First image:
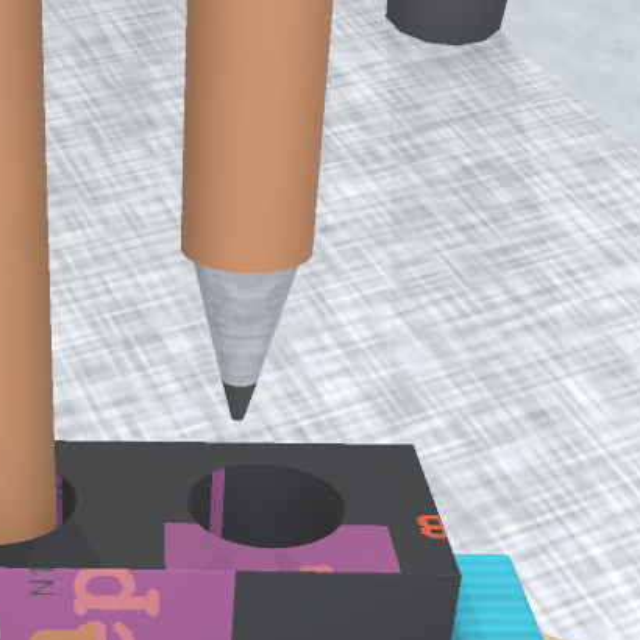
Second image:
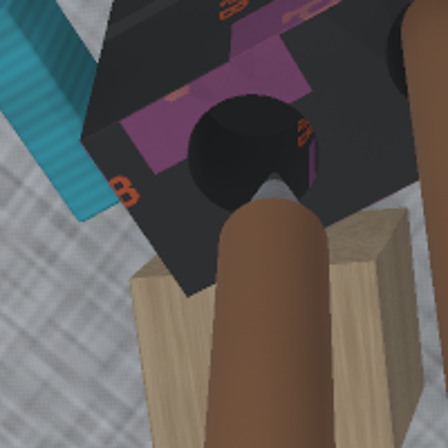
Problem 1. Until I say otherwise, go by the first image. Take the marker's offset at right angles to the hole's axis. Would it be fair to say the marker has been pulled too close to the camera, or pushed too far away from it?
pulled
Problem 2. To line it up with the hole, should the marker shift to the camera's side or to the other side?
the other side
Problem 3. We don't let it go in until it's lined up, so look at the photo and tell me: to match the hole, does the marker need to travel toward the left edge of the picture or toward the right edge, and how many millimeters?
Toward the right edge, 3.9 mm
